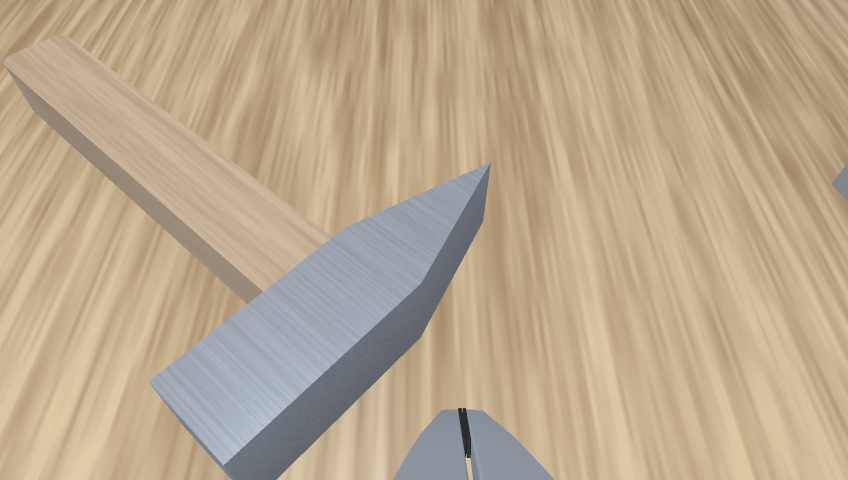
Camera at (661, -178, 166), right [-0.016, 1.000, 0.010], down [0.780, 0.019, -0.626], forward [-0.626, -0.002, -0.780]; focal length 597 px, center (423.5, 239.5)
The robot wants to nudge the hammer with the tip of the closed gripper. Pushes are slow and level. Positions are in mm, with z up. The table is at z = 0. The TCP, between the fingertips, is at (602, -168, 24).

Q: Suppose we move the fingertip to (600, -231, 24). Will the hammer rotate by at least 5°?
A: Yes
